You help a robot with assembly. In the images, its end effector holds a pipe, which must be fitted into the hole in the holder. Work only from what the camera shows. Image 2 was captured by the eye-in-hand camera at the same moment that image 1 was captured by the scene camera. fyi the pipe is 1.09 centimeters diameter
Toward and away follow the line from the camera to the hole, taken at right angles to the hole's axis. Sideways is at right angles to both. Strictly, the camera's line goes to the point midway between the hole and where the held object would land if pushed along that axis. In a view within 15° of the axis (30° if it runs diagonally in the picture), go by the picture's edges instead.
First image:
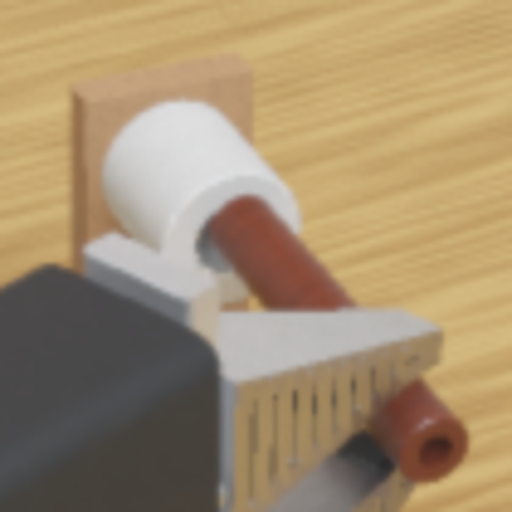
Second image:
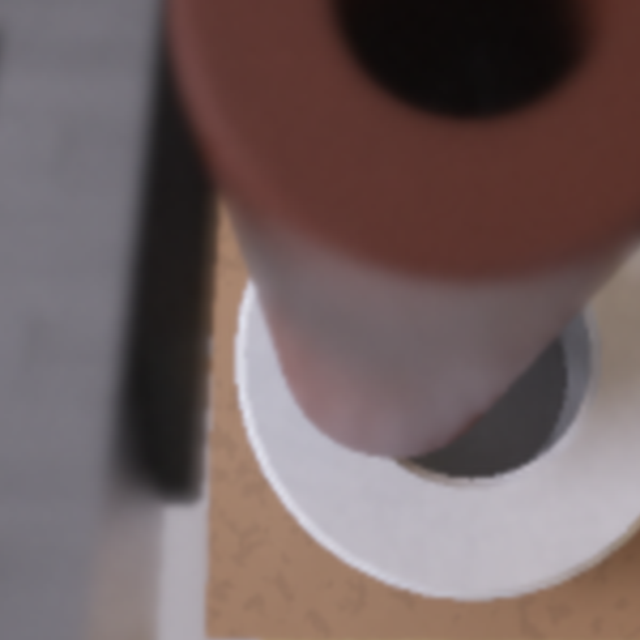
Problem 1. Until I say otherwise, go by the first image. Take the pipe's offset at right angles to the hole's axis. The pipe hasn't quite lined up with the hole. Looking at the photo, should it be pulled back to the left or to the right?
It should be pulled back to the left.

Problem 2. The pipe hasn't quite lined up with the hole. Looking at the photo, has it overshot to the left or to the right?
It has overshot to the right.

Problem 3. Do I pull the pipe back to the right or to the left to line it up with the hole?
left

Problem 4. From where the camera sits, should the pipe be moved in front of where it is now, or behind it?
behind
